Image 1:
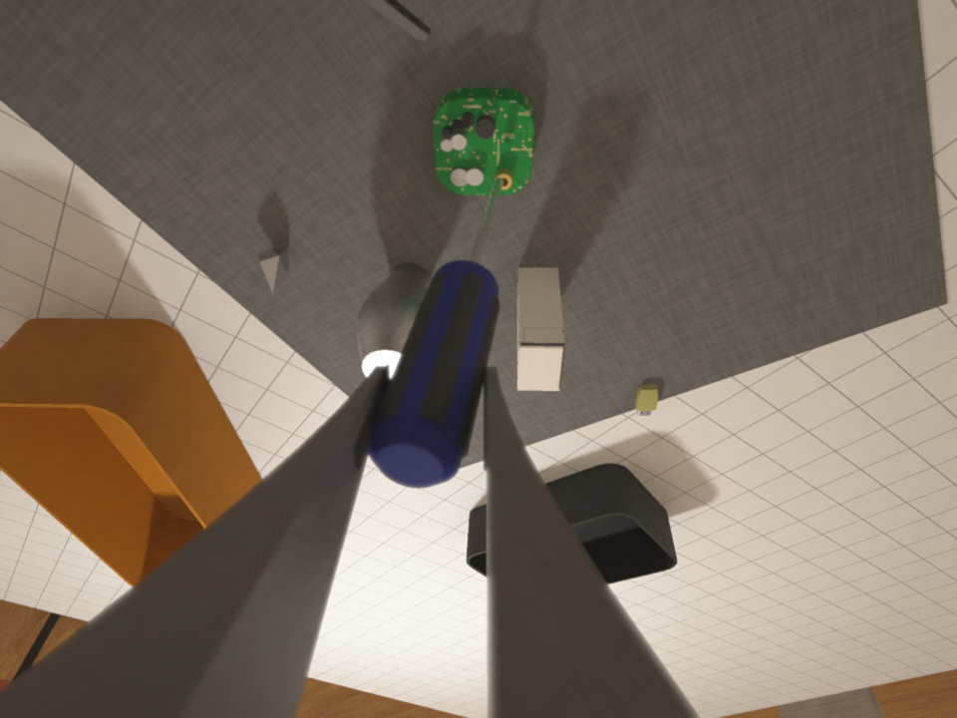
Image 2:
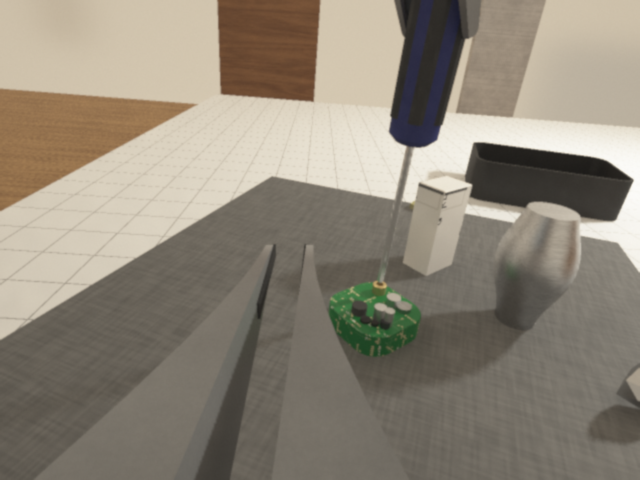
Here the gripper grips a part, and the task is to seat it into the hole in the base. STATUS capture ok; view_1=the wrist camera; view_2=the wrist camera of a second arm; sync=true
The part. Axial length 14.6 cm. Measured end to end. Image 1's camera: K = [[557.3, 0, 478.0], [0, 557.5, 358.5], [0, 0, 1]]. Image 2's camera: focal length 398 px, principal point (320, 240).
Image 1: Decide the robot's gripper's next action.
Swing the part's tail end 6.2° right and 3.6° away from the camera, pivoting on its tip. Move the part 1.7 mm right and 2.2 mm away from the camera. Then push it straight in.
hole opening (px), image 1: (503, 182)
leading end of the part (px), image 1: (499, 181)
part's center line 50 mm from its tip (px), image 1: (480, 242)
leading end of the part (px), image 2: (380, 281)
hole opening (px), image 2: (379, 283)
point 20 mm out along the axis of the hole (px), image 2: (385, 251)
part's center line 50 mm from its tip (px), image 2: (399, 196)
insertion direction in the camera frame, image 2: [-0.08, 0.89, 0.45]
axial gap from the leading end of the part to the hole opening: 3.5 mm
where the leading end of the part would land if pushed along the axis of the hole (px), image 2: (379, 286)
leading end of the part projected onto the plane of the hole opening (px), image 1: (499, 177)
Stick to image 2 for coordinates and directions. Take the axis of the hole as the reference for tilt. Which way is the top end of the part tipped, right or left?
It's tipped right.
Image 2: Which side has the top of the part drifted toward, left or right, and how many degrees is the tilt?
Right, 2.3°
